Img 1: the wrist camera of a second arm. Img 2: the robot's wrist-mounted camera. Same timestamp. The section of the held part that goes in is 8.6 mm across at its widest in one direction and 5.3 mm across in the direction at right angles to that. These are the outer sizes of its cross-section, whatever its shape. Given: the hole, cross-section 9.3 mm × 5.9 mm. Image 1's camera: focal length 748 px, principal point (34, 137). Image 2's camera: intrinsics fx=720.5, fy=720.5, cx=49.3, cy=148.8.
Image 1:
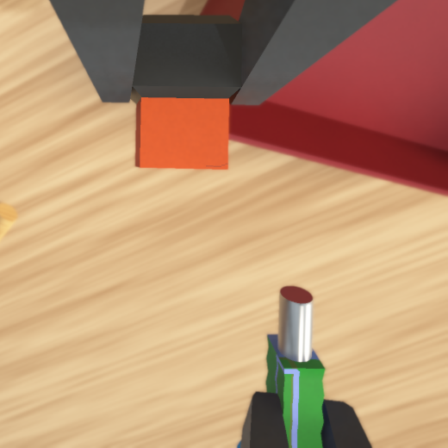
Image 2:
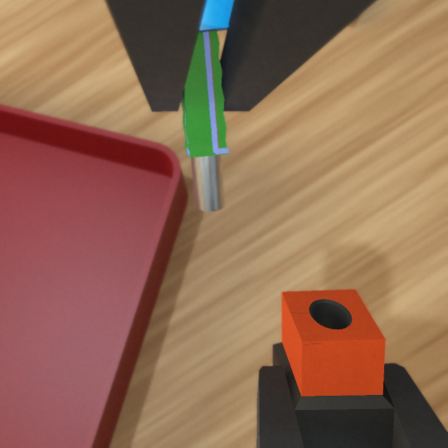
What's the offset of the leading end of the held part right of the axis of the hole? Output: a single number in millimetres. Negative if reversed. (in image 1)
19.3
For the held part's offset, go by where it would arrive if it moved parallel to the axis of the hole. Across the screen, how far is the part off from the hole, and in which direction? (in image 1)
19.3 mm to the right
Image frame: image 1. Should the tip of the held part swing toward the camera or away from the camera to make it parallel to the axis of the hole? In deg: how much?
away, 11°
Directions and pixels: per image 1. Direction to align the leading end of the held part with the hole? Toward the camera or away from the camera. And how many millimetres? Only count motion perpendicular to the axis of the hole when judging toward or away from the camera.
toward, 6.6 mm
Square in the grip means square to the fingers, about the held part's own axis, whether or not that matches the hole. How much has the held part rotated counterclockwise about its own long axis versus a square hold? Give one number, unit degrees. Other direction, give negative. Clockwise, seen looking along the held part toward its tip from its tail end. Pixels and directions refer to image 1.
-1
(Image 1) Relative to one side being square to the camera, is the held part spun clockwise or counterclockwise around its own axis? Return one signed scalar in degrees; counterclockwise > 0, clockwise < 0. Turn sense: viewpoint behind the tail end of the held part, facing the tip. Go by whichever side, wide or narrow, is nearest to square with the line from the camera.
-15
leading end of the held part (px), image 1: (296, 294)
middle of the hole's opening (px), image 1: (178, 168)
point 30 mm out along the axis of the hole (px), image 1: (174, 350)
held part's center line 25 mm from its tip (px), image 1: (291, 432)
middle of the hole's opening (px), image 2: (330, 313)
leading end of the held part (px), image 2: (210, 206)
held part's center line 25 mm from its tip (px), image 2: (198, 65)
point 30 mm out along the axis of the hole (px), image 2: (334, 155)
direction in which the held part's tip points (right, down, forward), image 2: [0.11, 0.99, 0.11]
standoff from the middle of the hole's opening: 20.6 mm
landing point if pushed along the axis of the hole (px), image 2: (213, 308)
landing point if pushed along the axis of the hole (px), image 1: (297, 170)
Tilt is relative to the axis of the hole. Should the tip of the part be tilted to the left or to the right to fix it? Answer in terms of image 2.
The tip should be tilted to the left.
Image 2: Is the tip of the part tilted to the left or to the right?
The tip is tilted to the right.
